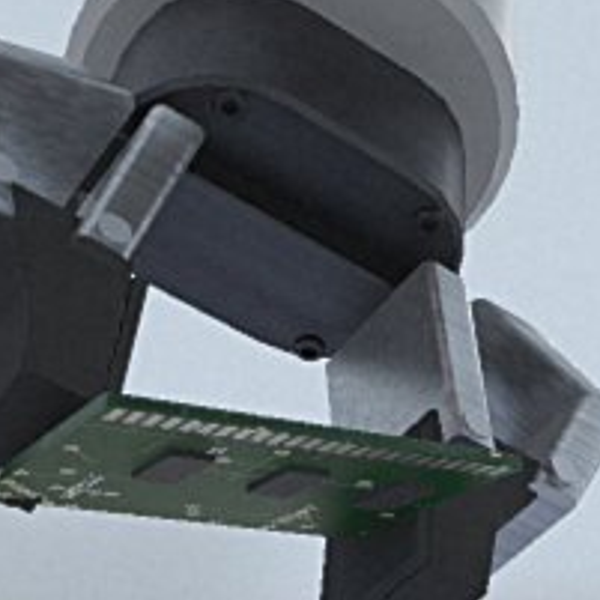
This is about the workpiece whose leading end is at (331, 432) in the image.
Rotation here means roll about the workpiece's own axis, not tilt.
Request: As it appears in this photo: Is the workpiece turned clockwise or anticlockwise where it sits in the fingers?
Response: anticlockwise

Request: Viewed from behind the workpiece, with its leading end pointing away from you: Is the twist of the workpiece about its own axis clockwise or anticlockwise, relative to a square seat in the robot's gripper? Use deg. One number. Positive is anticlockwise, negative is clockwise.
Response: -17.9

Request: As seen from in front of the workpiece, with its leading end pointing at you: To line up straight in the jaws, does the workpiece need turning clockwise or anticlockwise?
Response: clockwise
